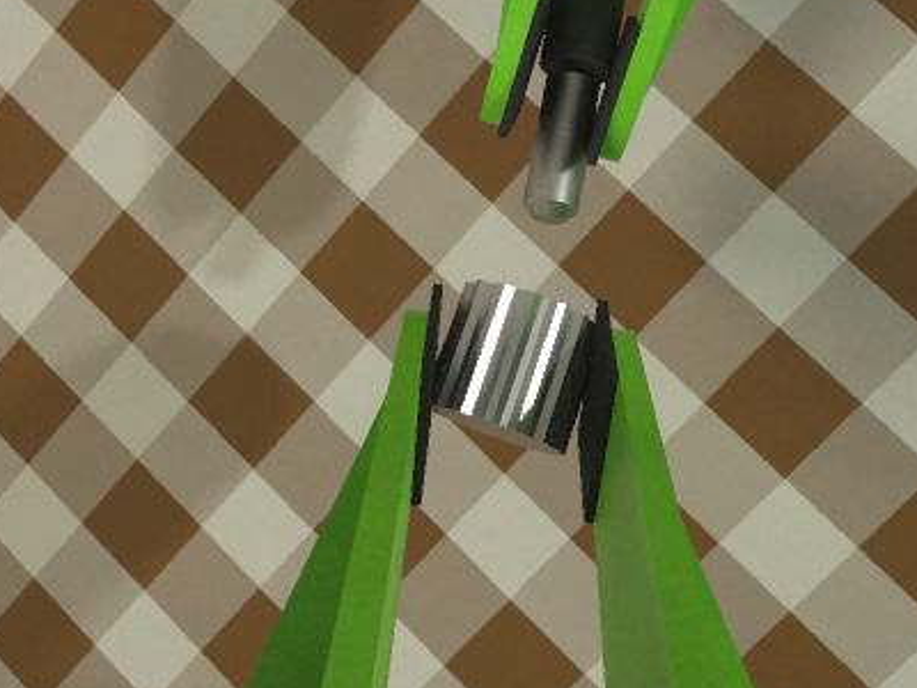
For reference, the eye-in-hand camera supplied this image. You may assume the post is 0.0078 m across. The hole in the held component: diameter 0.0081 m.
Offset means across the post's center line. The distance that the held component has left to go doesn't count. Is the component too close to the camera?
No.

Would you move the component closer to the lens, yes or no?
Yes

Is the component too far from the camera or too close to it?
Too far from the camera, by 4.9 mm.

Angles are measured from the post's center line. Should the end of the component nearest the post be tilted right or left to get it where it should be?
left

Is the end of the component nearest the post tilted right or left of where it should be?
right

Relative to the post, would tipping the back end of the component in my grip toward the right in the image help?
Yes
